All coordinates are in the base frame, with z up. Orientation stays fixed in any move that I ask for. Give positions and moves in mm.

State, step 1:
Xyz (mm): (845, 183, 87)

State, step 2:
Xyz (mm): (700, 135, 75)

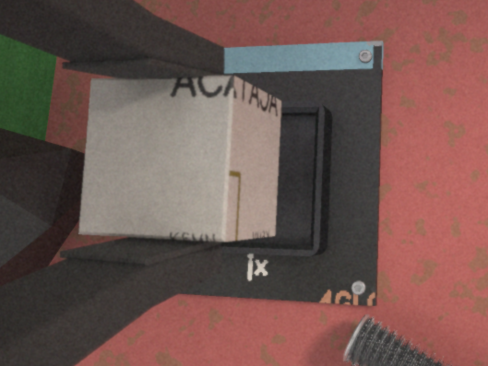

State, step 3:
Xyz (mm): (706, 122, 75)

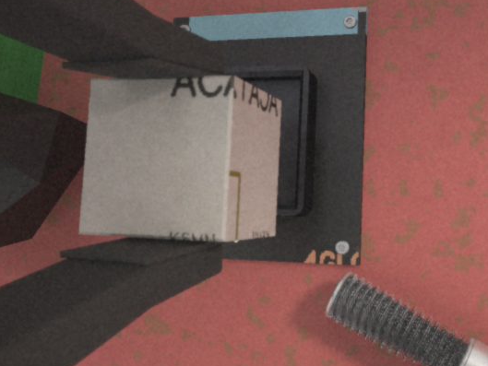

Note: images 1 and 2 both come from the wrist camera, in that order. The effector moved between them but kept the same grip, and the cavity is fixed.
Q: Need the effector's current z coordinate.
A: 75
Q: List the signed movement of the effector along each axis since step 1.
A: (-139, -61, -12)
